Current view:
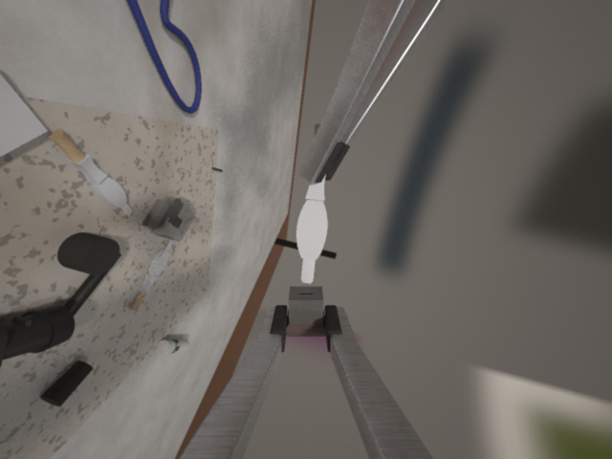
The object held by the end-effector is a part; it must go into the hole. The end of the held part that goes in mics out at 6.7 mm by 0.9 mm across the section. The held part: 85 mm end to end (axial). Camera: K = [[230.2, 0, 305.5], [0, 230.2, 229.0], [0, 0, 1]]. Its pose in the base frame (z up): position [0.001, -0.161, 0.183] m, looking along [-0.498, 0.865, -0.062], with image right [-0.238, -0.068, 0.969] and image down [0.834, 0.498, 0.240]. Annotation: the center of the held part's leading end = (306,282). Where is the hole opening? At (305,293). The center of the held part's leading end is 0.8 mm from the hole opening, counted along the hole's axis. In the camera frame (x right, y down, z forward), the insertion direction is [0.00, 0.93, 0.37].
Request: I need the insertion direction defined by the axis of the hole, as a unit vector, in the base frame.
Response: [0.59, 0.78, 0.20]
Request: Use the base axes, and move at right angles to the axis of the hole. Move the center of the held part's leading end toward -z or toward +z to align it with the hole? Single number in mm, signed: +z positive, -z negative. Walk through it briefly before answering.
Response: Move to the right ≈ -0.4 mm, along [-0.24, -0.07, 0.97]
Move away from the viewer ≈ -8.0 mm, along [-0.77, 0.62, -0.14]
z: -0.4 × 0.97 + -8.0 × -0.14 = 0.7 mm
=> 0.7
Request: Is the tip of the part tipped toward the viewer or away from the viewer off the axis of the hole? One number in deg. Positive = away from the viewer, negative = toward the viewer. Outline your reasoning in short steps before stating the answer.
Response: If it were straight, the part would be seen about 55° from end-on
It's seen about 73° from end-on
Its back end leans 73 - 55 = 18° away from the viewer, so its tip points toward the viewer
=> -18
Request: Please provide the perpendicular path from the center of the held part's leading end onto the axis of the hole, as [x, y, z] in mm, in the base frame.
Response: [6.2, -4.9, 0.8]
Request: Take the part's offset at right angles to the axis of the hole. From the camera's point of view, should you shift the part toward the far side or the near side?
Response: The near side
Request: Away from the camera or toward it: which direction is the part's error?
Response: Away from the camera.
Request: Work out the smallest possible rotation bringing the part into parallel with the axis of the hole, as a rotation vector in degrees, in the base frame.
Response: [0, -5, 18]
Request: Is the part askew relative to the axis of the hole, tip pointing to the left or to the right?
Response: Left
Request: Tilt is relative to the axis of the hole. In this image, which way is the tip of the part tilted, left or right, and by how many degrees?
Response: Left, 6 degrees
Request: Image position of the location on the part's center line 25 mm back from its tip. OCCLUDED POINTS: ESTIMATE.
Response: (311,238)
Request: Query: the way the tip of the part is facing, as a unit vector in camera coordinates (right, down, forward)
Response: [-0.10, 0.99, 0.07]
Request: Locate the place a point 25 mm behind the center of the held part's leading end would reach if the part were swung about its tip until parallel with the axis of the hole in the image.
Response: (306,242)
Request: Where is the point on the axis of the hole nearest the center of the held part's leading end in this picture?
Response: (305,291)
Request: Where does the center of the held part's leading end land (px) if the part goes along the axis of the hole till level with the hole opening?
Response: (306,284)
